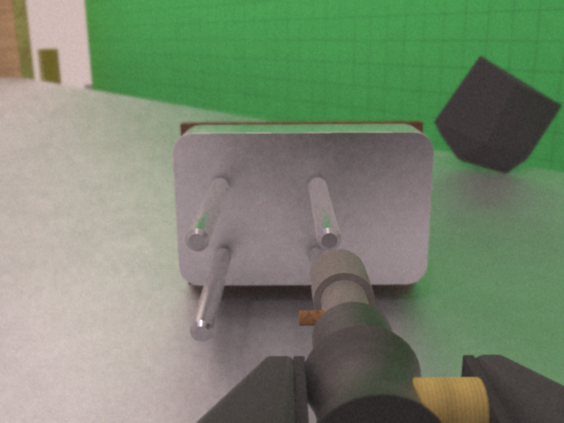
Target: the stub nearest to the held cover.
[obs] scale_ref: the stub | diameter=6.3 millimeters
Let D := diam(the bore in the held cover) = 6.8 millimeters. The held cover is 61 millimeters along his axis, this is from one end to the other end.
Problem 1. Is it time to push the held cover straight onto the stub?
Yes. It's lined up and straight, so guide it straight on.

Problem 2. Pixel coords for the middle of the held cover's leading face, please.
(338, 274)

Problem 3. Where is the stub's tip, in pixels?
(329, 240)

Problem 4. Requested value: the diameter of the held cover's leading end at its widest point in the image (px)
56

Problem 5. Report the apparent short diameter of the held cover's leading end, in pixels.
51

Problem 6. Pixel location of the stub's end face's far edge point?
(331, 247)

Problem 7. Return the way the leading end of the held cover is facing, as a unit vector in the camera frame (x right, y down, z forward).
[0.00, -0.27, 0.96]

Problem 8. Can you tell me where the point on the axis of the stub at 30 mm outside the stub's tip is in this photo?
(339, 286)

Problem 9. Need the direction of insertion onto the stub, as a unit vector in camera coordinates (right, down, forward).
[0.00, -0.27, 0.96]

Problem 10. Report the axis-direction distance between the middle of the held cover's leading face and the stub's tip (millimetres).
24

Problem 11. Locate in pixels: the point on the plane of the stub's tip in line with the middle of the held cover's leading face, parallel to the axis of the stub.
(330, 240)

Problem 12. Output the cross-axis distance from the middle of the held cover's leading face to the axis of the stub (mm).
0
